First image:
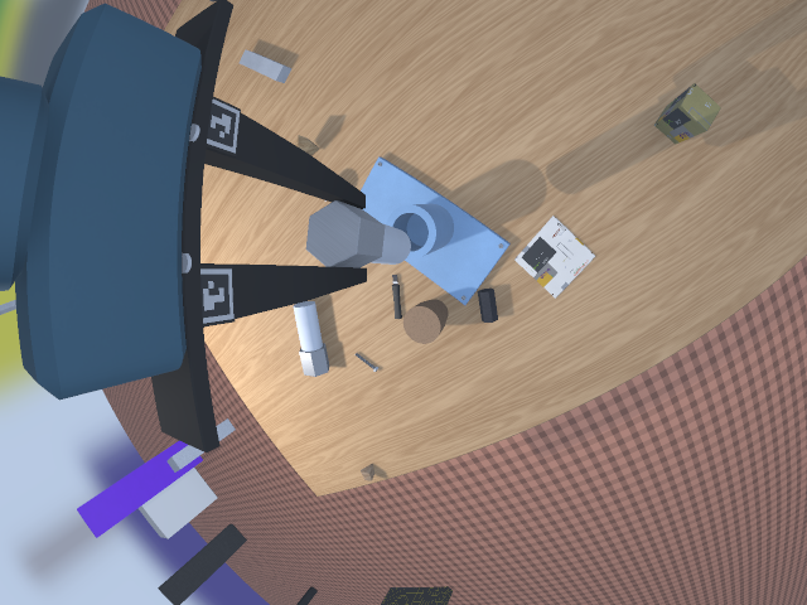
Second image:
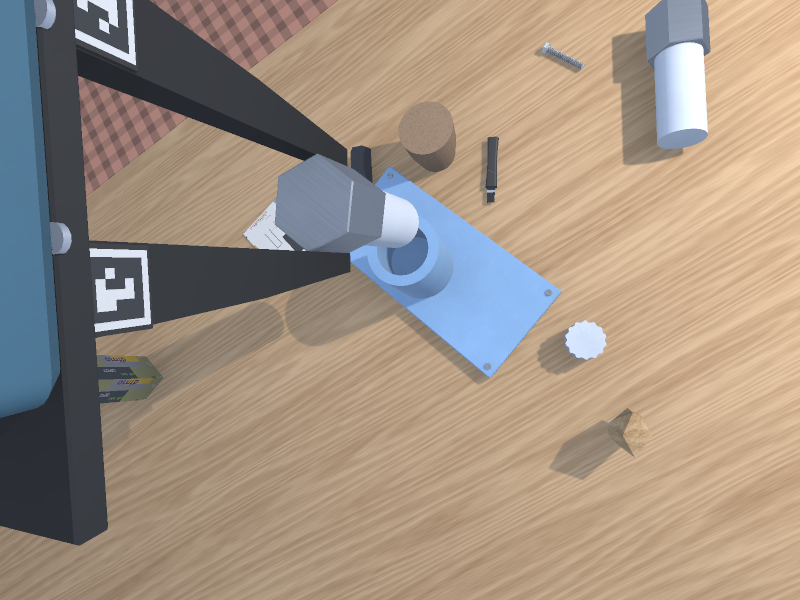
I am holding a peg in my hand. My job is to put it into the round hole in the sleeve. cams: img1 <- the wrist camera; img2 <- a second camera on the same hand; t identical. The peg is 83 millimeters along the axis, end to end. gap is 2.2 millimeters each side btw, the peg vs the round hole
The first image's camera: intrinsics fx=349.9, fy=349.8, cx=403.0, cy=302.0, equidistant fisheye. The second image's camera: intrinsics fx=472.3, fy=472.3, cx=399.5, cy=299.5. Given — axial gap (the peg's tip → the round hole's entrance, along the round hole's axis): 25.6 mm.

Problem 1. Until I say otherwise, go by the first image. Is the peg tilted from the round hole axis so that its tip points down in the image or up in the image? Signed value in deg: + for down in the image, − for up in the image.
11

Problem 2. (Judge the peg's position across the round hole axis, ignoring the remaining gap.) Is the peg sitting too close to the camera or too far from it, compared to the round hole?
Too far

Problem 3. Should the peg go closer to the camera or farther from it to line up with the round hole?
Closer

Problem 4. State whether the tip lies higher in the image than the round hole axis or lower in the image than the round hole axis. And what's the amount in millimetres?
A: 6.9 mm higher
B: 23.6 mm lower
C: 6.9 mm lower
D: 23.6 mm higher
C

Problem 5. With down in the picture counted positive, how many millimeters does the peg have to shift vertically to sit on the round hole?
-6.9 mm

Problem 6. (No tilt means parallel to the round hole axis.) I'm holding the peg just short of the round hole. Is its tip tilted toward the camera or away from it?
Away from the camera.

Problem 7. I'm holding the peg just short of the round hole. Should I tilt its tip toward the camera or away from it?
Toward the camera.
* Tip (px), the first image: [393, 246]
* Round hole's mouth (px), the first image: [409, 232]
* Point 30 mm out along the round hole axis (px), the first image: [393, 236]
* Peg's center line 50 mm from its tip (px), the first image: [361, 239]
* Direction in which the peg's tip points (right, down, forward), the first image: [0.34, -0.07, 0.94]
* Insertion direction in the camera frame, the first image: [0.40, -0.28, 0.88]
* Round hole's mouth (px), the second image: [402, 249]
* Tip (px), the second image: [395, 222]
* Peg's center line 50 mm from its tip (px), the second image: [353, 213]
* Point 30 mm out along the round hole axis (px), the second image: [386, 235]
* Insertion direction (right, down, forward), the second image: [0.26, 0.13, 0.96]
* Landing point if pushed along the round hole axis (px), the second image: [407, 236]
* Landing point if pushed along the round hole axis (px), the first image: [407, 242]
